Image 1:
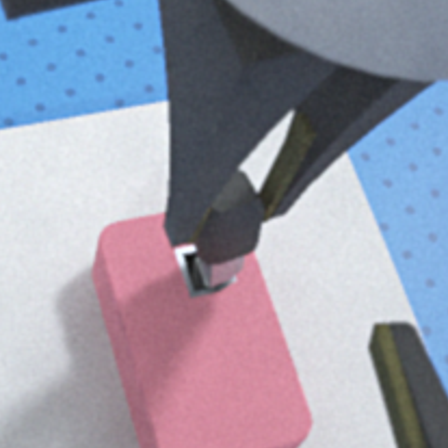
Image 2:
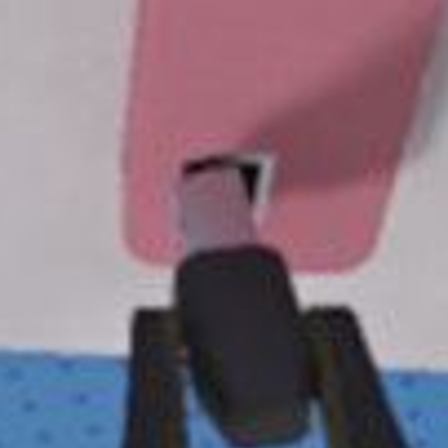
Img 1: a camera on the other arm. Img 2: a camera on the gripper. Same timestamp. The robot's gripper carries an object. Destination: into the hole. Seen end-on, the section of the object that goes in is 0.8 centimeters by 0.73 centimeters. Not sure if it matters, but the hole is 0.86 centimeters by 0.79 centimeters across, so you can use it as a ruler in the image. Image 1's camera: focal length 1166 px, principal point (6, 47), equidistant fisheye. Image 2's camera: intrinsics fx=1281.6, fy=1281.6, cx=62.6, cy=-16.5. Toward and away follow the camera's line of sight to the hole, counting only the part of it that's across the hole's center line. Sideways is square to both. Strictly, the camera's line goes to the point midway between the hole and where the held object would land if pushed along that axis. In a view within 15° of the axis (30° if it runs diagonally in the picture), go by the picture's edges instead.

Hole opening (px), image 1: (206, 268)
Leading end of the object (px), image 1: (220, 263)
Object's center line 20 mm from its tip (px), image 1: (226, 217)
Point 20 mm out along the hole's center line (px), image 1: (225, 219)
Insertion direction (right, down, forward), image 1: [-0.03, 0.60, 0.80]
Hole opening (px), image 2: (223, 188)
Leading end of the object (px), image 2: (203, 195)
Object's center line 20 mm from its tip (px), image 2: (244, 339)
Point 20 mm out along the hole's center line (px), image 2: (240, 329)
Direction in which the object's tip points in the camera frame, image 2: [-0.11, -0.59, 0.80]
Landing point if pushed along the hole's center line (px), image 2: (202, 185)
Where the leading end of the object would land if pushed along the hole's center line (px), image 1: (218, 267)

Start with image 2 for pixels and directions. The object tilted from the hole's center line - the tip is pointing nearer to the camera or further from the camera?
Nearer

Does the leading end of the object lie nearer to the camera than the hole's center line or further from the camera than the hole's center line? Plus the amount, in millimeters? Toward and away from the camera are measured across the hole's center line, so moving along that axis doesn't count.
Nearer, 0.7 mm

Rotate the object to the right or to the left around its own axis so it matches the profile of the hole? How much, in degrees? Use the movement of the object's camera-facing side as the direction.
Right, 4°

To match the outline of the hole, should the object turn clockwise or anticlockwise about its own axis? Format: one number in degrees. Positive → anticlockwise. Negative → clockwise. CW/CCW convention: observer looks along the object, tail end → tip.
-4

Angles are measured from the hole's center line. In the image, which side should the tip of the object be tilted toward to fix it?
Right

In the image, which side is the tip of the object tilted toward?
Left
